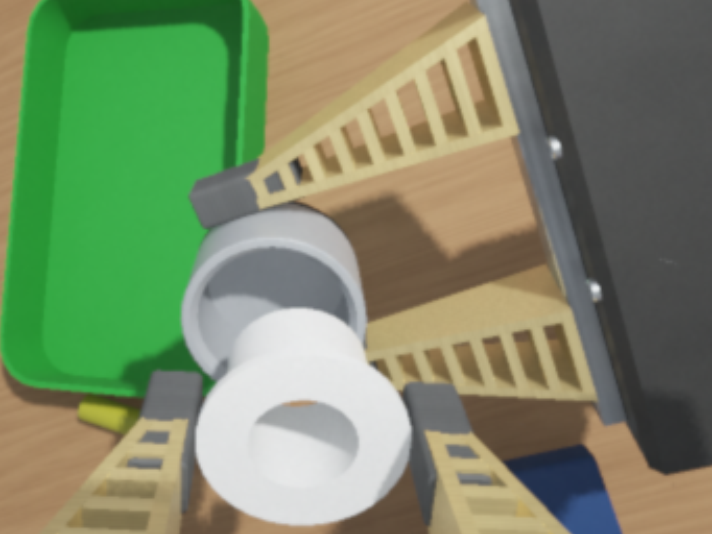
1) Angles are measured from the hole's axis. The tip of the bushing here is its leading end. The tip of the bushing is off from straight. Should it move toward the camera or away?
away
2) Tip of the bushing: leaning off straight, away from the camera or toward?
Toward
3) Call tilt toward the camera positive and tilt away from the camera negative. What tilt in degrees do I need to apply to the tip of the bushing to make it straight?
-3°
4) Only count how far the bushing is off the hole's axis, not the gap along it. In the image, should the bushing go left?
Yes
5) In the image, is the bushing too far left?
No
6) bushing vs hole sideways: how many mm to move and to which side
5.4 mm, left
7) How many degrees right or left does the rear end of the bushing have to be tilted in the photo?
3° left.
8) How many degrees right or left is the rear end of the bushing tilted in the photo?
3° right.
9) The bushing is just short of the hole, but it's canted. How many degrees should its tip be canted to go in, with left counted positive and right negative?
-3°
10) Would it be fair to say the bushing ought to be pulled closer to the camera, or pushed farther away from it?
pulled
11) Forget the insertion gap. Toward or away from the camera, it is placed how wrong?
Too far away from the camera
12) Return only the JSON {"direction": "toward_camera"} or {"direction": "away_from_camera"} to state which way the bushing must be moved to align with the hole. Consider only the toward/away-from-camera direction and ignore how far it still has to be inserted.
{"direction": "toward_camera"}
